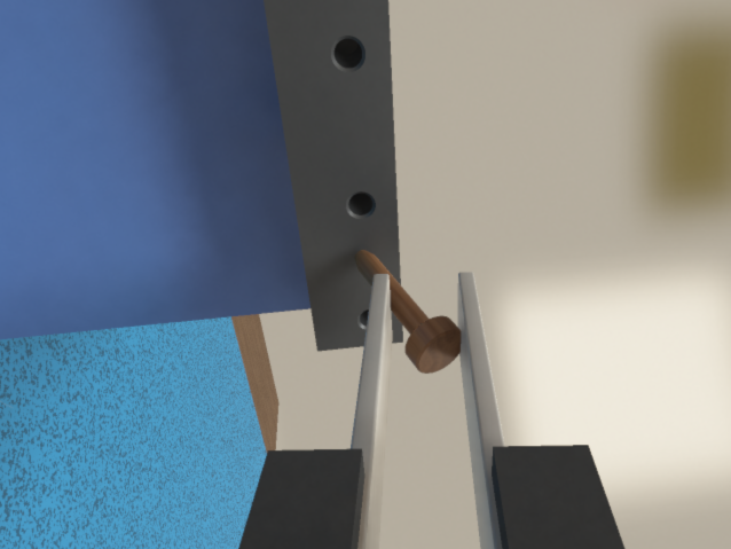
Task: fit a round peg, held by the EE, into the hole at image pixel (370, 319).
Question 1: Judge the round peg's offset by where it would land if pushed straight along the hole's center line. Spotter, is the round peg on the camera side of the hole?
Yes
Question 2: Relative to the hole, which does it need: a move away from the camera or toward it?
away
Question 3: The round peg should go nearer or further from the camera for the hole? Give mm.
Further, 23.0 mm.
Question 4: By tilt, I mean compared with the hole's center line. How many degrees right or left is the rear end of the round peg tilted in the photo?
23.2° right.
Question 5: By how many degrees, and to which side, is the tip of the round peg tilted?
23.2° to the left
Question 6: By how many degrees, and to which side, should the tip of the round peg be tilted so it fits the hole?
23.2° to the right
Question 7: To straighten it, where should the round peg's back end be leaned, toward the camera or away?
It should be leaned toward the camera.
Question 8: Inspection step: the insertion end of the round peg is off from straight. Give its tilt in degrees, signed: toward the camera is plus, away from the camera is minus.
12.7°
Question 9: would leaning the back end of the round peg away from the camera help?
no
